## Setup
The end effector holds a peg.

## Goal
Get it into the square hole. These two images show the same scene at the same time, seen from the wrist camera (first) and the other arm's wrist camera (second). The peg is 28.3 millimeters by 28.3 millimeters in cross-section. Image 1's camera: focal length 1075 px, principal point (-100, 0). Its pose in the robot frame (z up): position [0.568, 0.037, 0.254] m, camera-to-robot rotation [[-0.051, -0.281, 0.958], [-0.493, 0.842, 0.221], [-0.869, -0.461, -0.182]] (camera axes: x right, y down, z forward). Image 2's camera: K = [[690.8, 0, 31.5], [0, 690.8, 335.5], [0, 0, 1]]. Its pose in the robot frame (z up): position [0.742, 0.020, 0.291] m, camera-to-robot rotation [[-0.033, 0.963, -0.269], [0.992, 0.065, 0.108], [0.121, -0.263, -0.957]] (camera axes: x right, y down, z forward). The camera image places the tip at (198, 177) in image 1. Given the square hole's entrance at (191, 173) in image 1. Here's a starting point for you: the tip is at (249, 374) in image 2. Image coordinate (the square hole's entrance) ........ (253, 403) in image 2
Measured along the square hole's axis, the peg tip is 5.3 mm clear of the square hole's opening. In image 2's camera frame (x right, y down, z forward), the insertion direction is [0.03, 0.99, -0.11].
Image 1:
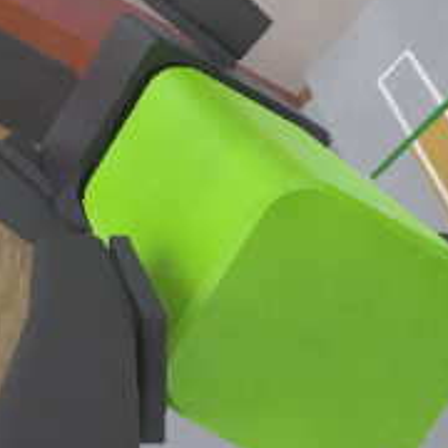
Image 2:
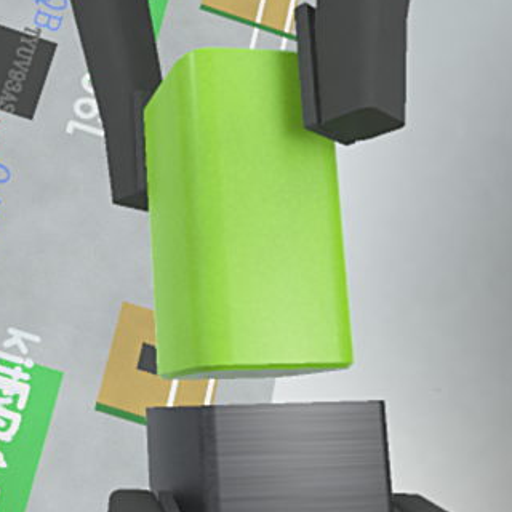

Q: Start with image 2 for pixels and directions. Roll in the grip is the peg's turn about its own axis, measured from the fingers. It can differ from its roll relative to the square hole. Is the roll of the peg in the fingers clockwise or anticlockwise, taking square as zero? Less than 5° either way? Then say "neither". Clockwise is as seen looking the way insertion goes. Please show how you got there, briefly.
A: Across its tip, its midline runs from (179, 376) to (317, 373)
Square in the fingers, that would run from (203, 373) to (290, 375)
So it's rolled about 30° clockwise
So: clockwise
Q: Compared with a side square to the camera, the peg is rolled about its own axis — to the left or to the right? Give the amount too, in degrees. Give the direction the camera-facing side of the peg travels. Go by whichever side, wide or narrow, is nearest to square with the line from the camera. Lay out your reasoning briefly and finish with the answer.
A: Across its tip, its midline runs from (179, 376) to (317, 373)
Square to the camera, that would run from (175, 378) to (327, 371)
So it's rolled about 25° to the right
So: 25° right
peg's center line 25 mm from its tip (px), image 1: (245, 237)
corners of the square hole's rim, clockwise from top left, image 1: (159, 48), (322, 139), (223, 294), (63, 206)
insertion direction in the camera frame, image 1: [0.04, -0.14, 0.99]
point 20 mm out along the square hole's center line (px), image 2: (246, 295)
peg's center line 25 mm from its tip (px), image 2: (240, 240)
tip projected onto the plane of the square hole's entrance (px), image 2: (251, 403)
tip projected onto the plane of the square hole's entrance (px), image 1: (190, 167)
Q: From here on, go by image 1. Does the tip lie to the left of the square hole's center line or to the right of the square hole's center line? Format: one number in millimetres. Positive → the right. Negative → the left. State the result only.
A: -0.2
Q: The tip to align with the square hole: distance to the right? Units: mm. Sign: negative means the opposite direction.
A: 0.2
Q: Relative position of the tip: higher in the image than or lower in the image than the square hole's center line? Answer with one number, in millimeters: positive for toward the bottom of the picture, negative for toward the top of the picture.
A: -0.9
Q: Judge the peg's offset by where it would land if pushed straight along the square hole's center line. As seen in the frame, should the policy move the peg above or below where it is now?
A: Below
